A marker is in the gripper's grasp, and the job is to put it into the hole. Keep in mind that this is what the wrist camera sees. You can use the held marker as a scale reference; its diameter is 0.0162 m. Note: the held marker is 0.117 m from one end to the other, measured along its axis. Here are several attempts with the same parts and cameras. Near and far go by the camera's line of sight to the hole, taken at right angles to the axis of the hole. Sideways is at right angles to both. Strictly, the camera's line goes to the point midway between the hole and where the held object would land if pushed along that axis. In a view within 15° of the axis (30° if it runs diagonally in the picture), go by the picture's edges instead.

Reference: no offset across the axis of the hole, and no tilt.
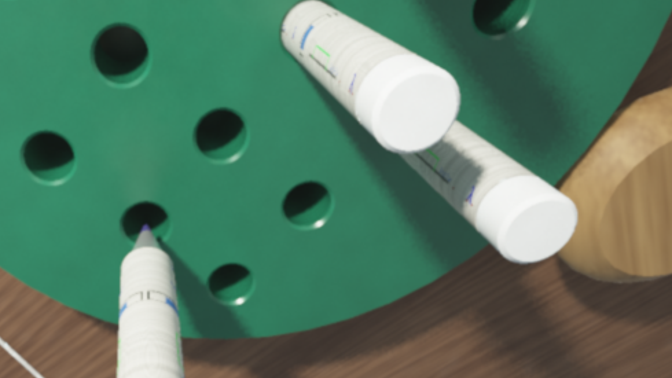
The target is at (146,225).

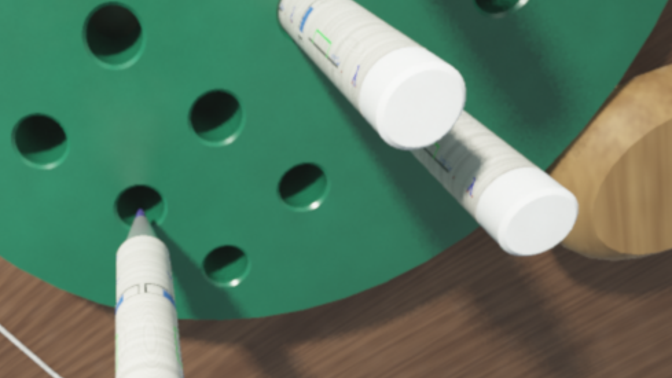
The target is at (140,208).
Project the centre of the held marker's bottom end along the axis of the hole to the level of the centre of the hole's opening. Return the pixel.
(140,208)

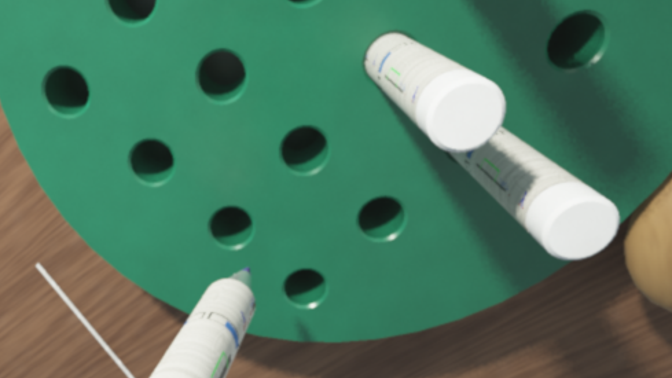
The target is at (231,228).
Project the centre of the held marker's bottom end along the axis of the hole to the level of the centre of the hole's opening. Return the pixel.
(248,236)

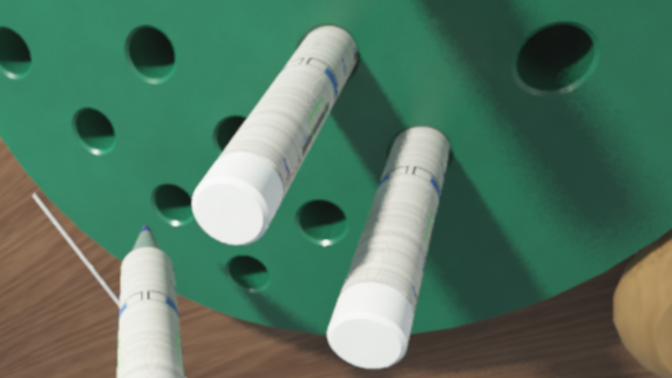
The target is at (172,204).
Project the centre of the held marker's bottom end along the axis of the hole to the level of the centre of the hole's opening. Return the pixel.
(174,190)

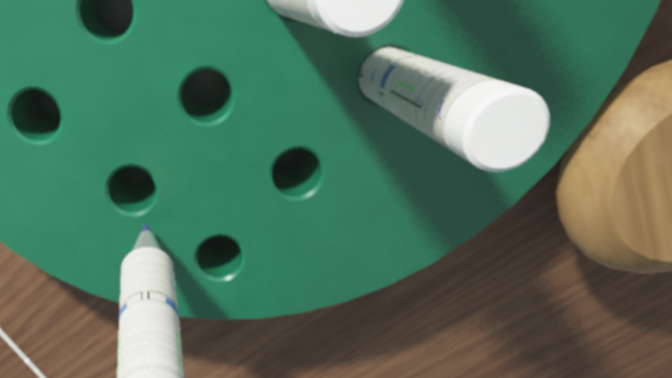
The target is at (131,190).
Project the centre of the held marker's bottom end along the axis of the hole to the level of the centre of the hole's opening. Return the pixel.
(146,222)

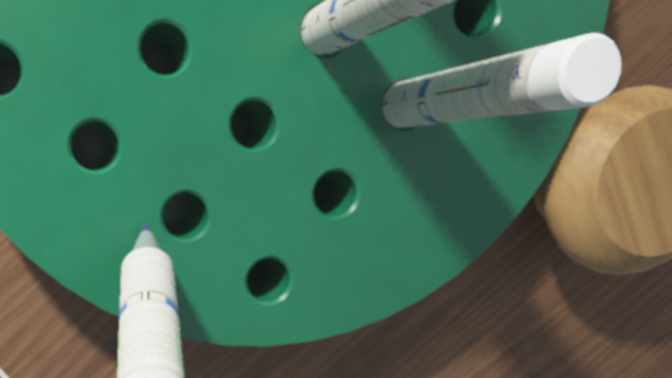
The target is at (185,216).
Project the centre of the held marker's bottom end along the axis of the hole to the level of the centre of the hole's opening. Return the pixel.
(144,225)

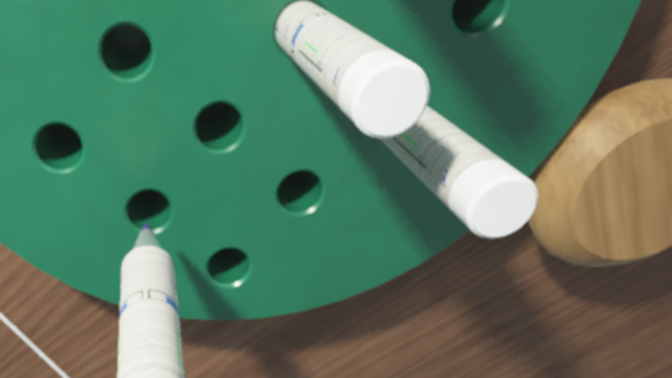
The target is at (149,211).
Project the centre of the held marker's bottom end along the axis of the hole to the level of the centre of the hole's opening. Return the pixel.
(146,204)

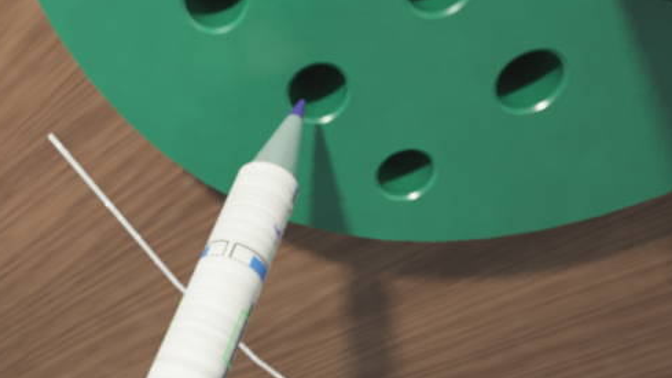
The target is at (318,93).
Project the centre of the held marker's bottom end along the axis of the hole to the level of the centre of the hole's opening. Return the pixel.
(301,87)
